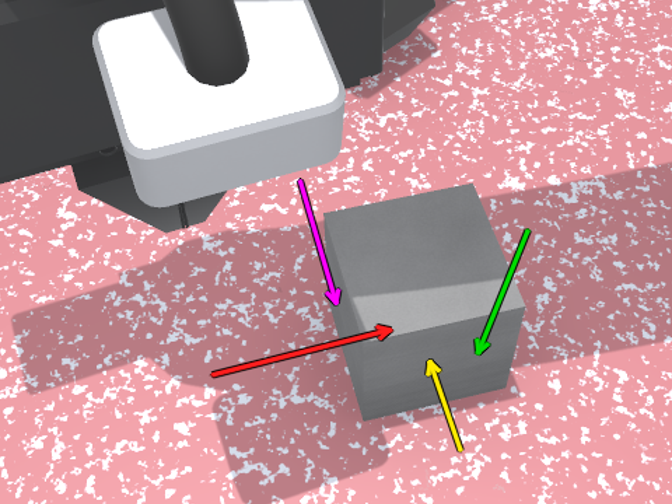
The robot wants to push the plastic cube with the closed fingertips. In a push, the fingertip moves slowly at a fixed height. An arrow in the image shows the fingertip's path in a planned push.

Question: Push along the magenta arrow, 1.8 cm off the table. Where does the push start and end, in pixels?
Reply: From [300, 181] to [336, 302]

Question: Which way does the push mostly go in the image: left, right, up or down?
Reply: down

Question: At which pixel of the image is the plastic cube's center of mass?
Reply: [417, 303]

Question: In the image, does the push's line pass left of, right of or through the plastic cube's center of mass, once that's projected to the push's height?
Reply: Left of it

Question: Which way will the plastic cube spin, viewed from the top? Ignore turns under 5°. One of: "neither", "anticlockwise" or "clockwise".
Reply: anticlockwise
